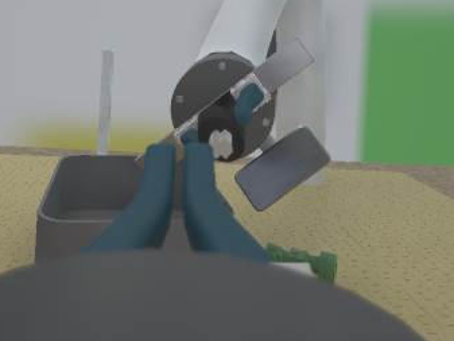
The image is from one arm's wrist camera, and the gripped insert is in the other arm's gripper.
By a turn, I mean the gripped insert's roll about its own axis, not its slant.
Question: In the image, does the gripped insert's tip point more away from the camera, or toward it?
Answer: Toward
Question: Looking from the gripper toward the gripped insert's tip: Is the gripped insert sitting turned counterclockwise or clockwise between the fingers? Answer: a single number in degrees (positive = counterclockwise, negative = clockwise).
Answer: -10
